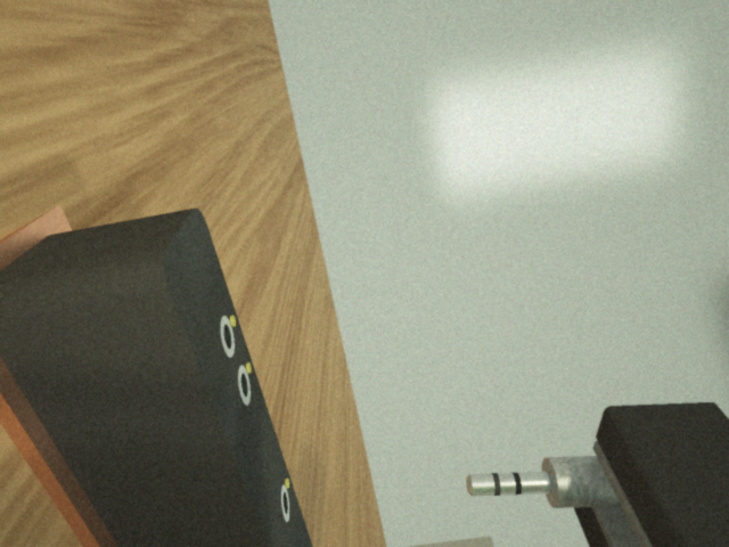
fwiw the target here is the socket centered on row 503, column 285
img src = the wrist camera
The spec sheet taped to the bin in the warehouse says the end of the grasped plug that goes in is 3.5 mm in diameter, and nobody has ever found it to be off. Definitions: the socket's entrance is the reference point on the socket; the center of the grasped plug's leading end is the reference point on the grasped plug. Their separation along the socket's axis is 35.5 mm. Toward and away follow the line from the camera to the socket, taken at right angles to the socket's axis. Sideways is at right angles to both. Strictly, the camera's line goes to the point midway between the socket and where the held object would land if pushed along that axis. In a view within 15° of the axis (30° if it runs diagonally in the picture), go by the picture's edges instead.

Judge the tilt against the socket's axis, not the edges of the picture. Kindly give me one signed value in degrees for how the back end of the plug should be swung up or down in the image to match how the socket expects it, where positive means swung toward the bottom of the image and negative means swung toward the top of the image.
-8°

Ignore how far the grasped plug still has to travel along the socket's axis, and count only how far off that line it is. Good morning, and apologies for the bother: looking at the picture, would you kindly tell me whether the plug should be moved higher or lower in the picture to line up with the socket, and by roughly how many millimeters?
Higher, by 3 mm

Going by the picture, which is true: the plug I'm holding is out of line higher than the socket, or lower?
lower

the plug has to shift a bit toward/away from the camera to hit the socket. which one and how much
away, 20 mm
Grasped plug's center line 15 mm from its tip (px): (555, 482)
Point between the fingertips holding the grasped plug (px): (638, 460)
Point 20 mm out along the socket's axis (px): (379, 484)
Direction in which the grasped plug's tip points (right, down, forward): [-1.00, 0.04, 0.01]
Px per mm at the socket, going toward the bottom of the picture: 5.2
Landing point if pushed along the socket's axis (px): (262, 525)
